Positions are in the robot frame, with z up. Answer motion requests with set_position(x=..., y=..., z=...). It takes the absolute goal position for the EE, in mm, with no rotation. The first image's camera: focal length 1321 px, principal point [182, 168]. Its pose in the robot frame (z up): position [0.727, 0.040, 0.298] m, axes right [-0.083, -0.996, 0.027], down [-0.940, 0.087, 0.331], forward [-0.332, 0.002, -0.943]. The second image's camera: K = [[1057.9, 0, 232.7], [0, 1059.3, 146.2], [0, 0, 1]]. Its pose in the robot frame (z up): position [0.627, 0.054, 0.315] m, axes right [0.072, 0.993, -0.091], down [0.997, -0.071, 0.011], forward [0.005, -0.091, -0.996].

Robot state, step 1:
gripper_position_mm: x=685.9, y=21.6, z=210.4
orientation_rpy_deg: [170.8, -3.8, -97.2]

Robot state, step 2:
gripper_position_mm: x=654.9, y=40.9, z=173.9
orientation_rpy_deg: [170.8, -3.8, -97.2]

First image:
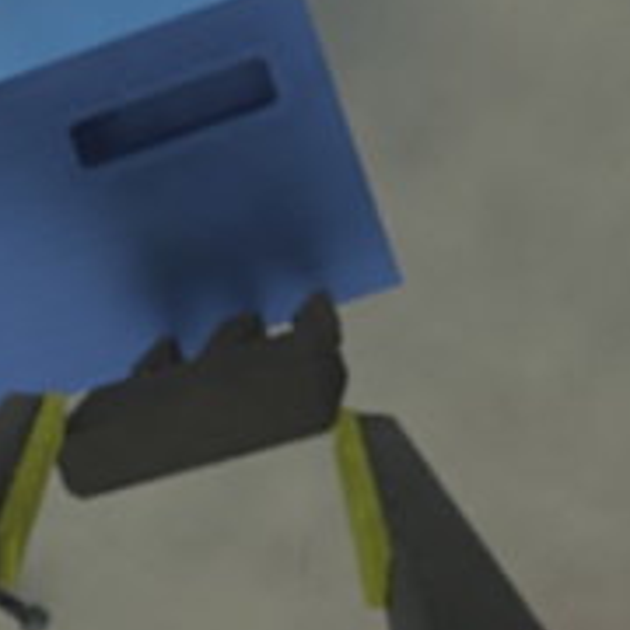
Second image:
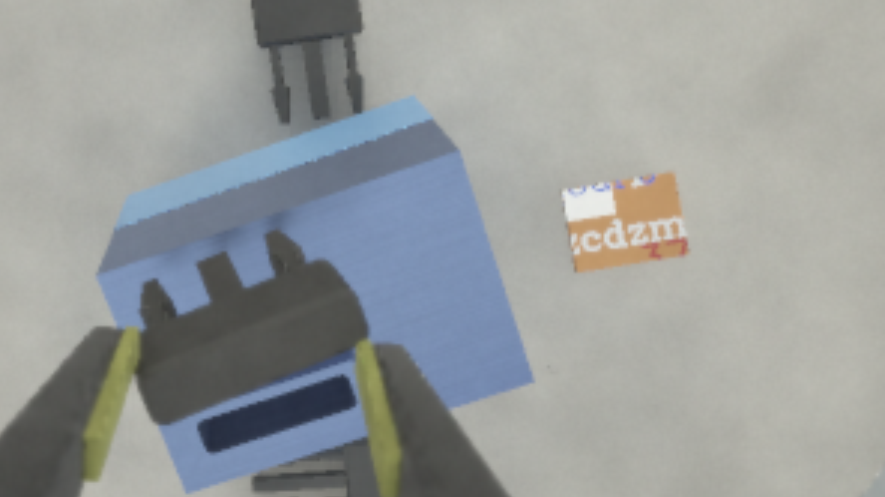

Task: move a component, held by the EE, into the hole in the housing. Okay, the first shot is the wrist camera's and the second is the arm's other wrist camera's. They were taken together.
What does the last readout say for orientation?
[170.8, -3.8, -97.2]
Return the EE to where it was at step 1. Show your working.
Now at x=654.9, y=40.9, z=173.9
Move by x=31.0, y=-19.3, z=36.5
x: 654.9 + 31.0 = 685.9
y: 40.9 - 19.3 = 21.6
z: 173.9 + 36.5 = 210.4
=> set_position(x=685.9, y=21.6, z=210.4)
